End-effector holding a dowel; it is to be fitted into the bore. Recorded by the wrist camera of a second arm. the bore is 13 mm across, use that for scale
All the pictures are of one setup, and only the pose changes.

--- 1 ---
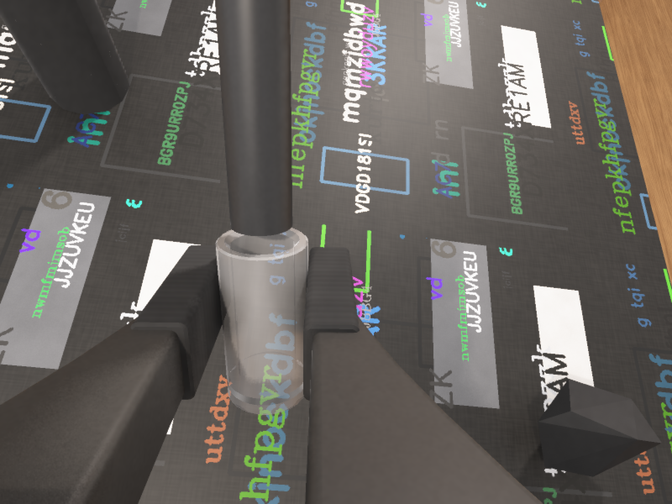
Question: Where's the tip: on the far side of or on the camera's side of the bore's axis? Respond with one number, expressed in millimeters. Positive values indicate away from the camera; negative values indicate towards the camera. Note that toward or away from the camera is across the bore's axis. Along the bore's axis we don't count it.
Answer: 0
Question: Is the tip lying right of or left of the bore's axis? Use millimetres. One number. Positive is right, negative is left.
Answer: 0
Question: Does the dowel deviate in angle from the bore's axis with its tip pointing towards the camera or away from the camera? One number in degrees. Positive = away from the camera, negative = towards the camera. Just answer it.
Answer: 0

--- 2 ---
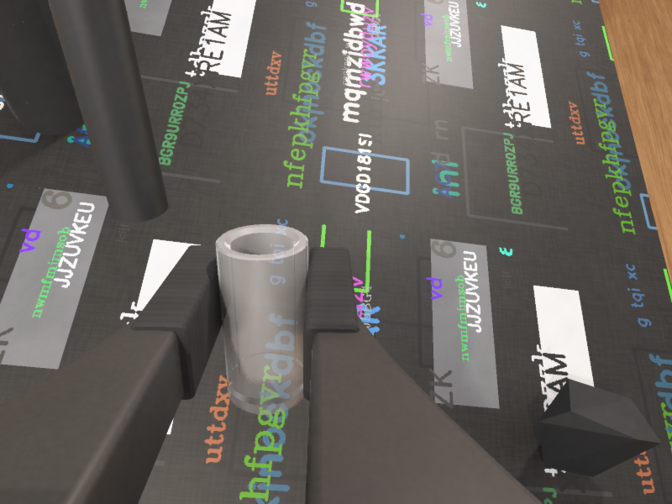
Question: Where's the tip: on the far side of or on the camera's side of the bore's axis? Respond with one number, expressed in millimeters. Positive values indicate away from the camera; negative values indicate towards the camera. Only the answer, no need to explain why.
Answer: 22
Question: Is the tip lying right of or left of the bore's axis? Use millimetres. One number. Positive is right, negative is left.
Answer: -24
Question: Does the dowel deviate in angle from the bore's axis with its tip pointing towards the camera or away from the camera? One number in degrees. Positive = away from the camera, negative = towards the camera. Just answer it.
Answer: 9

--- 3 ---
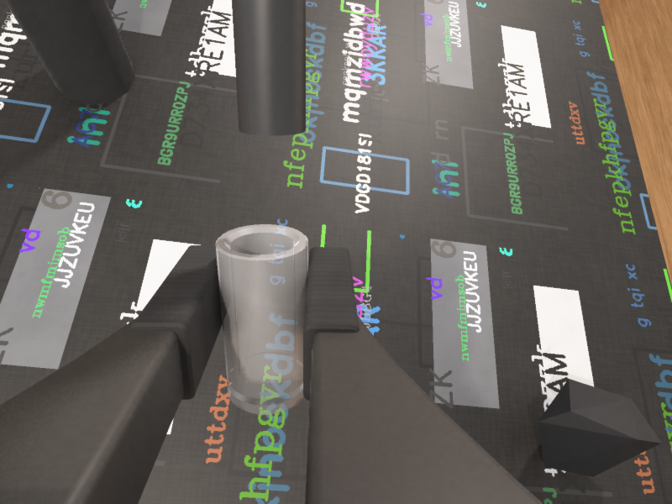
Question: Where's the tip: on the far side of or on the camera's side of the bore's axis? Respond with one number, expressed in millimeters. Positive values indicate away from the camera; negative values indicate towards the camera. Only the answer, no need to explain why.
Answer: 1
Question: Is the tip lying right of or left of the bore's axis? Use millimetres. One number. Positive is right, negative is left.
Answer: 3
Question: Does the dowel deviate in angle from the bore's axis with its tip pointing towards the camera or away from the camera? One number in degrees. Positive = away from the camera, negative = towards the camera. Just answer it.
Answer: 0

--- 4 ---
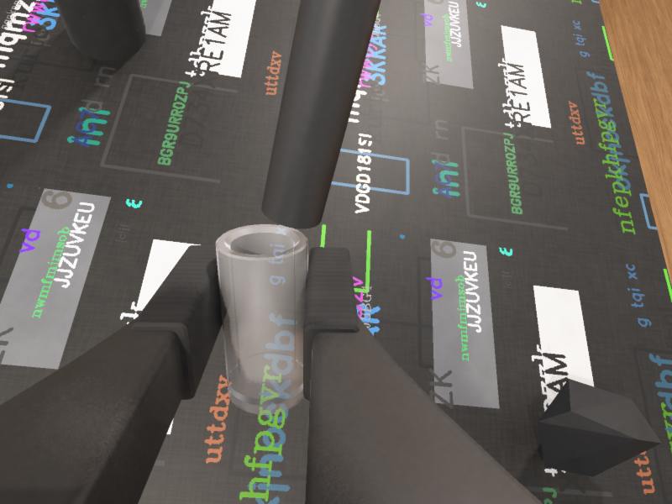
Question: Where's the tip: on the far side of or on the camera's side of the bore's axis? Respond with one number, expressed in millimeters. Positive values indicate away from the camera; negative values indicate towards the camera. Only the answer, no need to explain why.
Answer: 1
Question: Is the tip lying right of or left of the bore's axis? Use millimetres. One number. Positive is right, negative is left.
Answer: 6
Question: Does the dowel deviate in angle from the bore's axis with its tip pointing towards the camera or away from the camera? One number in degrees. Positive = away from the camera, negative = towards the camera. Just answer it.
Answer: 10

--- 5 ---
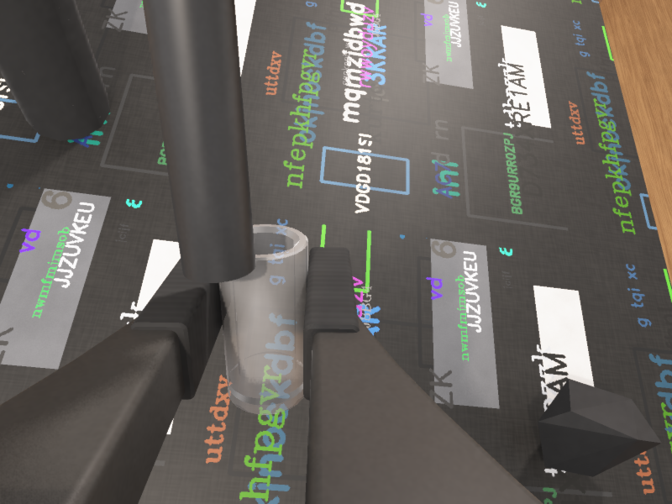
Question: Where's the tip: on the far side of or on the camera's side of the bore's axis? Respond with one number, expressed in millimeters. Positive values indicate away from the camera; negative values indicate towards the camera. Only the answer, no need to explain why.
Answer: -13
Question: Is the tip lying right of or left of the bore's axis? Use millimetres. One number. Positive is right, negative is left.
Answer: -8
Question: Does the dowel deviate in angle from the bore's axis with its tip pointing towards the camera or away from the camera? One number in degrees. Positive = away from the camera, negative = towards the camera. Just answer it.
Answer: -2

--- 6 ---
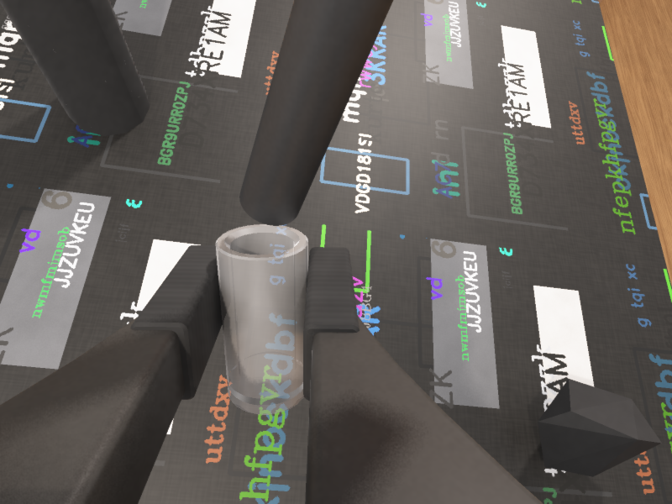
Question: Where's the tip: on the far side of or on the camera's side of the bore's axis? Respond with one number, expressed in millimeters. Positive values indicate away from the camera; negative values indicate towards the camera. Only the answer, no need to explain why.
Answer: 2
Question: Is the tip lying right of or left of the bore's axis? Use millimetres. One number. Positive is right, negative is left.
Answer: 2
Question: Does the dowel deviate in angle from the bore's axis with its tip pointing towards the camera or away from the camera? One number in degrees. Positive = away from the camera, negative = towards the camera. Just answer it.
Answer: 31

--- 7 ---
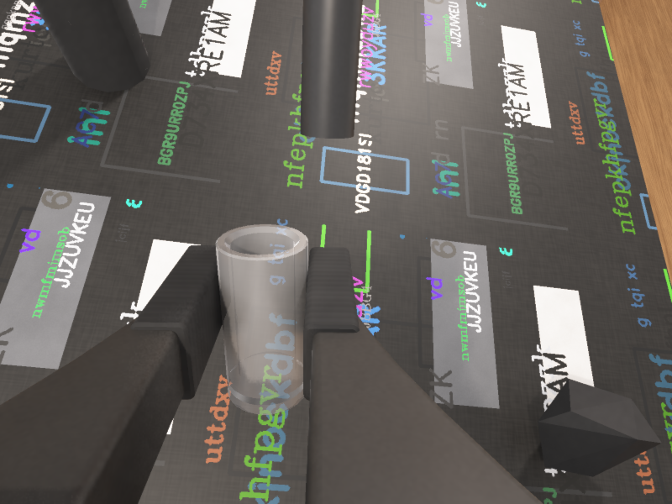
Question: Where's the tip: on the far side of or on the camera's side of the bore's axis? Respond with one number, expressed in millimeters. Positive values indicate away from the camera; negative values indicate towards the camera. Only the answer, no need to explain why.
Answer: 20
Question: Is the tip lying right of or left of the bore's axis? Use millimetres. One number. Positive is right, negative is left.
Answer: 14
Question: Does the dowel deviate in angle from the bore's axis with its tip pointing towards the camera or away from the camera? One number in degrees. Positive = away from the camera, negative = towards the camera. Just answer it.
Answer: -1

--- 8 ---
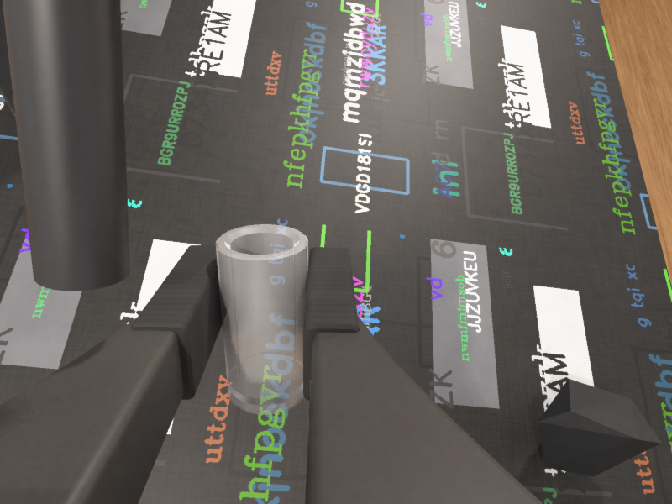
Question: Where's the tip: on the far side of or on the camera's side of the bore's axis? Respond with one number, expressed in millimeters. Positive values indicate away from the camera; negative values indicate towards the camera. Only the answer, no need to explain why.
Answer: -18
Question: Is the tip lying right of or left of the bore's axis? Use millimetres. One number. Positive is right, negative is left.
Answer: -29
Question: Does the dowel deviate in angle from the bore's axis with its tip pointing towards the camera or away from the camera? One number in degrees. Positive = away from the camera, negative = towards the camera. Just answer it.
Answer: -2
